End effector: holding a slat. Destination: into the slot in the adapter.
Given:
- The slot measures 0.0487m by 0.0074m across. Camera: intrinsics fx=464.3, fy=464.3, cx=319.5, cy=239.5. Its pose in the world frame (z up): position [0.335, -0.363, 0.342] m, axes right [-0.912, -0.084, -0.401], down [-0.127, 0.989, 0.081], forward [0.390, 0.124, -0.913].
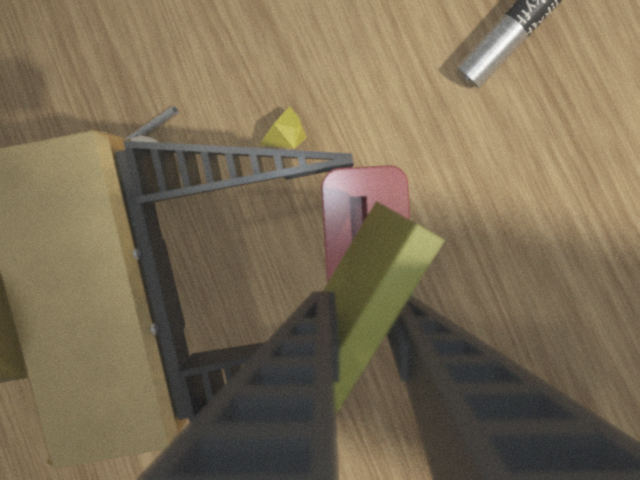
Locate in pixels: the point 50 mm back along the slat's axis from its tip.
(361, 295)
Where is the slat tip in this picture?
(351, 260)
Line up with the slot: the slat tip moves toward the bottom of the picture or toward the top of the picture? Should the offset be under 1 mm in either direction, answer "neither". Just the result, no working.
neither
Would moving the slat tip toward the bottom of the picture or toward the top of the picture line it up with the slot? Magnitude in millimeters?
Down, 0.5 mm
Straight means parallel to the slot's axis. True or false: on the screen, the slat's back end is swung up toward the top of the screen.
False
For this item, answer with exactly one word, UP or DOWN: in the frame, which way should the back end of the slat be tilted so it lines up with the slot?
UP
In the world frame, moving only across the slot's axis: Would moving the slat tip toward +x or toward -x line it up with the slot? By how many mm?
-x, 5.1 mm
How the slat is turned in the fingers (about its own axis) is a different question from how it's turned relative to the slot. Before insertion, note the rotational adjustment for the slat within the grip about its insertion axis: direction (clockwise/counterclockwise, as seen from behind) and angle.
Counterclockwise, 31°
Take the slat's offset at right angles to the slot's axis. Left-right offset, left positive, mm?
5.5 mm
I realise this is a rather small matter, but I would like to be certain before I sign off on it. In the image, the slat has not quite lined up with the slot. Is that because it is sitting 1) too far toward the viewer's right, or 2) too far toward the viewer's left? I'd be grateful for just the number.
2
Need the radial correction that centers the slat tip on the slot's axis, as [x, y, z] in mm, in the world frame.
[-5.1, 0.0, -2.2]
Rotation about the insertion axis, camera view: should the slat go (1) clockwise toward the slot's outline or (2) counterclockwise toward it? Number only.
2
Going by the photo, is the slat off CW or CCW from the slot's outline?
It's off 33° CW.
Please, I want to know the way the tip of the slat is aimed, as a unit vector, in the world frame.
[0.39, -0.02, -0.92]
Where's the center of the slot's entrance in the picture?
(361, 253)
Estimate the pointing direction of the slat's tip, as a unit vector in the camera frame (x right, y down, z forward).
[0.01, -0.15, 0.99]
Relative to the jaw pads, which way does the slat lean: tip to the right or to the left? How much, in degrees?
0°
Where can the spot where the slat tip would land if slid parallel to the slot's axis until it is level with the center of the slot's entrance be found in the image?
(348, 252)
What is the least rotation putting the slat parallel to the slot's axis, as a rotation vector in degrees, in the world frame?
[2, 0, 1]
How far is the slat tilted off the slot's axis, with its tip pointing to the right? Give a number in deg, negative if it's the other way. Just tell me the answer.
0
